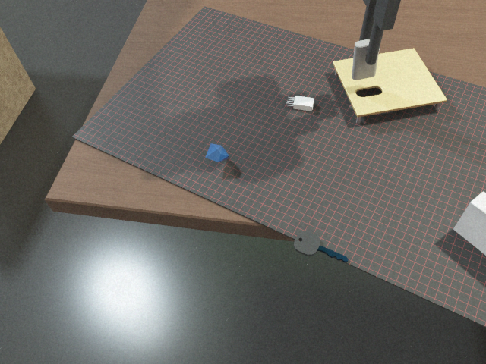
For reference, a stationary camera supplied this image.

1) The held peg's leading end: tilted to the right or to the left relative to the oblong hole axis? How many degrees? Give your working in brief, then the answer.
Leading end at [363, 76]
30 mm back along its center line: [366, 55]
If it were straight, that would be at [367, 55]
The difference has a component of 1.5 px to the left
At about 0.91 px/mm, that's 1.5 / 0.91 = 1.6 mm
Its upper end leans asin(1.6 / 30) = 3° that way, so its leading end points to the right
Answer: Right, 3°
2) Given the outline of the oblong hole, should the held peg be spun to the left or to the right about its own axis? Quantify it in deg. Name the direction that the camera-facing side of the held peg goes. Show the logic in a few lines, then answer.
Across its leading end, its midline runs from [352, 78] to [374, 73]
Matched to the oblong hole, that would run from [352, 78] to [374, 73]
So it's rolled about 0°
Answer: 0°
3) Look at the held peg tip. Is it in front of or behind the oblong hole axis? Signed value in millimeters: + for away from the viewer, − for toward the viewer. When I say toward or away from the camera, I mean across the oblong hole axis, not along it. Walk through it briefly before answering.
Leading end at [363, 76], oblong hole at [369, 91]
Gap along the axis ≈ 18.4 mm
Pushed straight in, it lands at [361, 87]
Its miss has a component of 2.1 px away from the viewer
Scale that way ≈ 0.57 px/mm
Offset = 2.1 / 0.57 = 3.7 mm
Answer: 3.7
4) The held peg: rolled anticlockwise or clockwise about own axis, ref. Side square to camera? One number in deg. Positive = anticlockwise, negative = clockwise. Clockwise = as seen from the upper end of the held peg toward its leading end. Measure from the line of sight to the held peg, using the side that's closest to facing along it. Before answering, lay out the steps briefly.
Across its leading end, its midline runs from [352, 78] to [374, 73]
Square to the camera, that would run from [351, 75] to [375, 76]
So it's rolled about 24° anticlockwise
Answer: 24
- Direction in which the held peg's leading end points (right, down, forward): [0.11, 0.60, 0.79]
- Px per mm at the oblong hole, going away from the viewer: 0.6
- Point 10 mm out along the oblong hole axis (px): [370, 84]
